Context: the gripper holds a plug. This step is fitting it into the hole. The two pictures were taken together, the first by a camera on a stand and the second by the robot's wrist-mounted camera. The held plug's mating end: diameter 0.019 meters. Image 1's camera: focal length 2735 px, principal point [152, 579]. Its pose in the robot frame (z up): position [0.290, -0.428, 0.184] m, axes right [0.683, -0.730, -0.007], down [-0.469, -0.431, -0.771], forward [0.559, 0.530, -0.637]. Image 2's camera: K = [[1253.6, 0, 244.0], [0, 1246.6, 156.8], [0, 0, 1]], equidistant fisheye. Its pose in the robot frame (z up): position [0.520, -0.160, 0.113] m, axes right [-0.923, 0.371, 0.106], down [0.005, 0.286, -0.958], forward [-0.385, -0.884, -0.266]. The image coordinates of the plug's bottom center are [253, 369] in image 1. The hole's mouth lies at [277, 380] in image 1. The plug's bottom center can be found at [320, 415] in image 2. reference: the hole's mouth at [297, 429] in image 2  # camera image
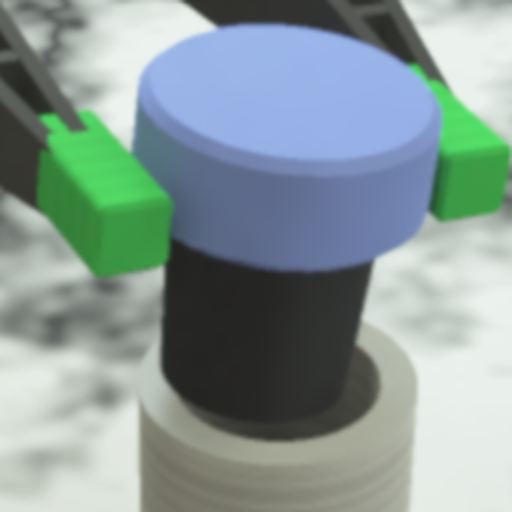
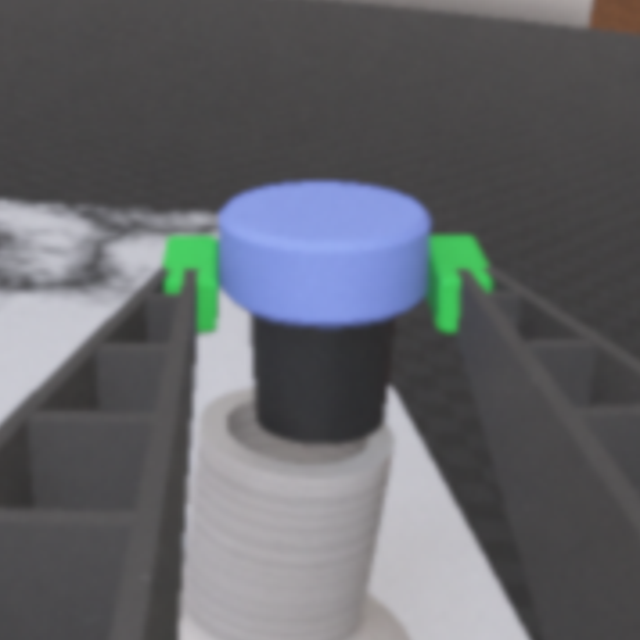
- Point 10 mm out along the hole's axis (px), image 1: [280, 291]
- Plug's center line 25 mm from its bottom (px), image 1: [286, 129]
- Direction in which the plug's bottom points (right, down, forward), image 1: [-0.09, 0.79, 0.60]
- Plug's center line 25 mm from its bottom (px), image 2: [324, 239]
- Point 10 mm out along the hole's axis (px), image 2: [307, 362]
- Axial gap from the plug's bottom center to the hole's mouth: 2.2 mm
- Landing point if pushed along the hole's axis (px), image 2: [318, 429]
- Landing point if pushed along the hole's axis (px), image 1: [253, 389]
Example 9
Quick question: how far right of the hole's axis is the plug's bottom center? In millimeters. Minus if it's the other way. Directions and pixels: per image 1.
-2.3
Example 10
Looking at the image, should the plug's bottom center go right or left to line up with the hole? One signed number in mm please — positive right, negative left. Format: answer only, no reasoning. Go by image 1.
2.3
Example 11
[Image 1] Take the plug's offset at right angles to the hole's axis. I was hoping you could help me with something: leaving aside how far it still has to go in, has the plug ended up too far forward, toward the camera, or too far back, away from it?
forward
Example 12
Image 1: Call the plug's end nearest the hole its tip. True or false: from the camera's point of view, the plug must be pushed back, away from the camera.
True
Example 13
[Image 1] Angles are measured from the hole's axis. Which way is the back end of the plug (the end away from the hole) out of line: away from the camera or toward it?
Away from the camera
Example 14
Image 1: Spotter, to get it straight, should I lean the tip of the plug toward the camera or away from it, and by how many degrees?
Away from the camera, 2°
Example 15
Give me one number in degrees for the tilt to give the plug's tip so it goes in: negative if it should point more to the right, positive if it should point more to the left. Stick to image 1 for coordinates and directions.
-6°
